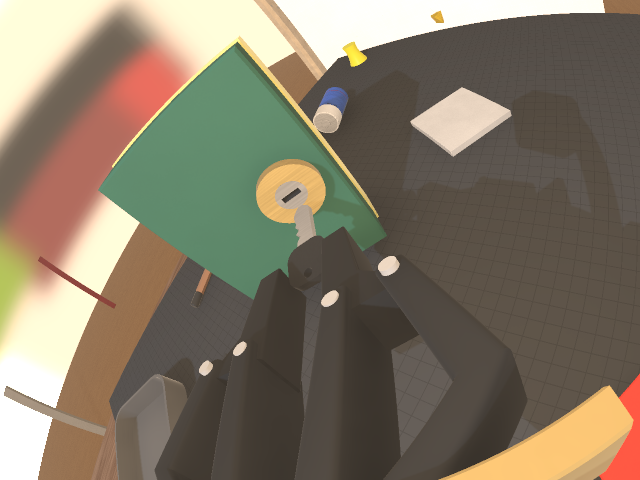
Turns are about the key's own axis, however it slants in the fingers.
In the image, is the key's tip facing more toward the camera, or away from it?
away
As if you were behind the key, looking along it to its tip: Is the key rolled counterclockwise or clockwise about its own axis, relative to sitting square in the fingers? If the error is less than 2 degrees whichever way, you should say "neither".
counterclockwise
